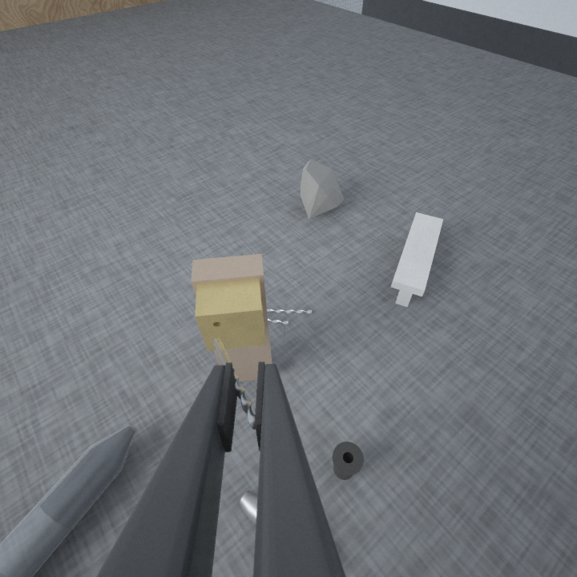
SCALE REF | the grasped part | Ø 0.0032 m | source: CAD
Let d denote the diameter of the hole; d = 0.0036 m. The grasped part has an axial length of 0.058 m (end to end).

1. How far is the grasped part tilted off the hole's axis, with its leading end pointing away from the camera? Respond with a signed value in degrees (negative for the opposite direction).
32
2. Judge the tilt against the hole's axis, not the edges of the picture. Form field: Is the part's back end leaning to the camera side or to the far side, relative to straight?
The back end leans 32° to the camera side.
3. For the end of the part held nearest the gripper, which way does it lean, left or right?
right
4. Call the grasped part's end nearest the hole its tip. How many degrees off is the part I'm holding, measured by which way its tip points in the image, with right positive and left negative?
-11°
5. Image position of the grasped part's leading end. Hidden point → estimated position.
[216, 340]
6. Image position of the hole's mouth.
[217, 324]
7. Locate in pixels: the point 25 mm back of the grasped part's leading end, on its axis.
[230, 369]
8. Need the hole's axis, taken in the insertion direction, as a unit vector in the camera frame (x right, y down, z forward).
[-0.12, -0.76, 0.64]
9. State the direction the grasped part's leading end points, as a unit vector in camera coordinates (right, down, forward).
[-0.37, -0.30, 0.88]
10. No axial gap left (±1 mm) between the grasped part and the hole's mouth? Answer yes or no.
no
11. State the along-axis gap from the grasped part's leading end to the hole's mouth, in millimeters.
8.5
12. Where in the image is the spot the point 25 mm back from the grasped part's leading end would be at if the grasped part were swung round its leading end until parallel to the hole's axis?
[216, 395]
